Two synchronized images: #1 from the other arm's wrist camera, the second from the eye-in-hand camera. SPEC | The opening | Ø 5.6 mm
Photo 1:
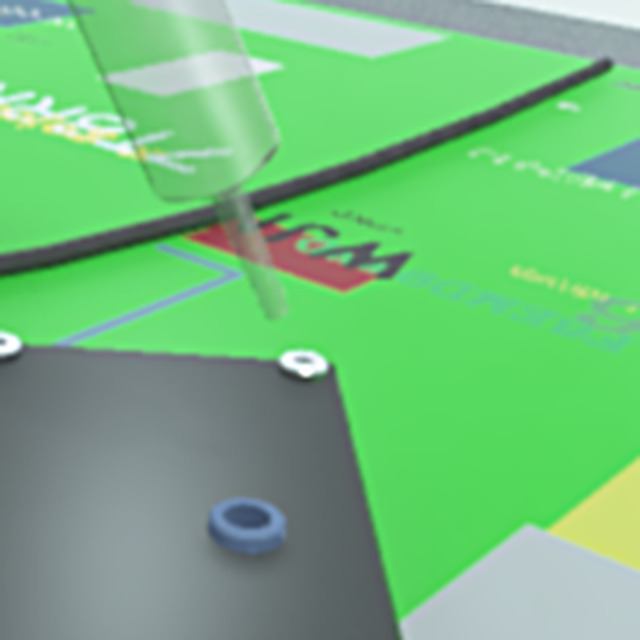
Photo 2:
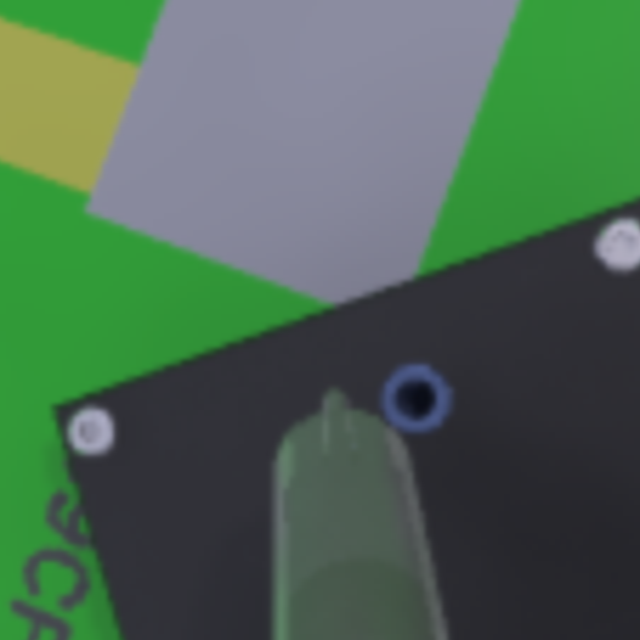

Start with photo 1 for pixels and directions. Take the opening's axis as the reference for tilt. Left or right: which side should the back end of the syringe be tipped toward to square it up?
Right
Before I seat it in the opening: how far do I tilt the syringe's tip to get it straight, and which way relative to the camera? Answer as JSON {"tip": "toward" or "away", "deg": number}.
{"tip": "toward", "deg": 8}
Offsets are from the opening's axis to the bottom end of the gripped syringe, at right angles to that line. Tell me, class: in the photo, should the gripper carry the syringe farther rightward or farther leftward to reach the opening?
It should carry it farther leftward.
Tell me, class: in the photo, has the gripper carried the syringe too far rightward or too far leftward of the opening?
It has carried it too far rightward.
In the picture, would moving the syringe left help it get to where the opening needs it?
Yes
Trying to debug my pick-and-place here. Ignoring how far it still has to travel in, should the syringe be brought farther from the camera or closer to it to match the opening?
Closer
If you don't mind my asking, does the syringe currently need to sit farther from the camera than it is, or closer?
closer
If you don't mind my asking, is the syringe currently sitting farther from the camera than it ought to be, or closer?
farther
